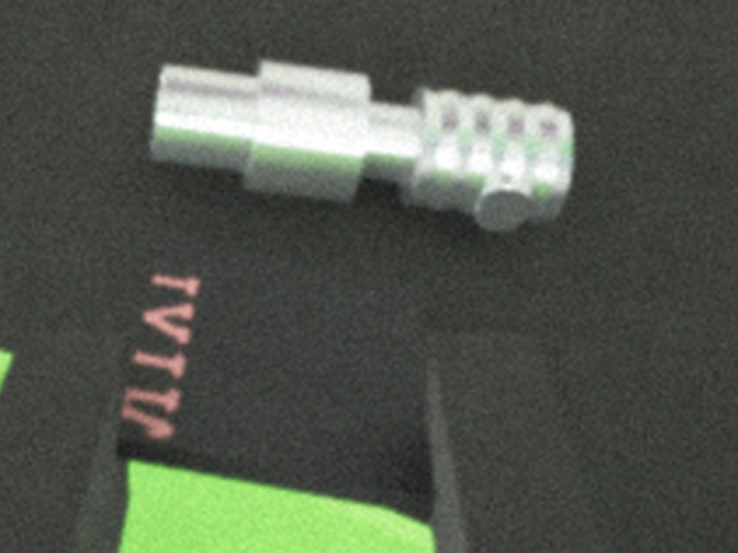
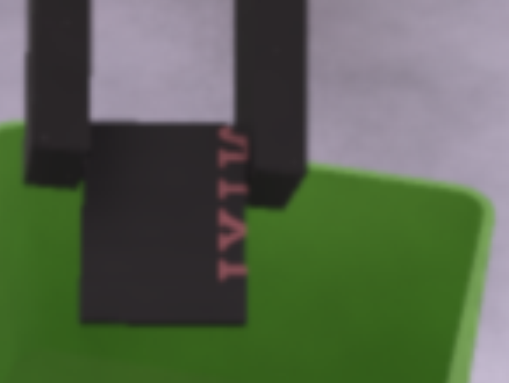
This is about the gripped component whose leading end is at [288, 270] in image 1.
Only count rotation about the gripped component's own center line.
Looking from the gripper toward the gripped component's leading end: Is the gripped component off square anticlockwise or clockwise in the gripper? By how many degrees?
Clockwise, 11.5°
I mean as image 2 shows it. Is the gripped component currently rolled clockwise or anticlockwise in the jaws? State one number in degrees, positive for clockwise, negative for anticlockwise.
-11.5
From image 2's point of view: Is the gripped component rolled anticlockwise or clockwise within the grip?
Anticlockwise
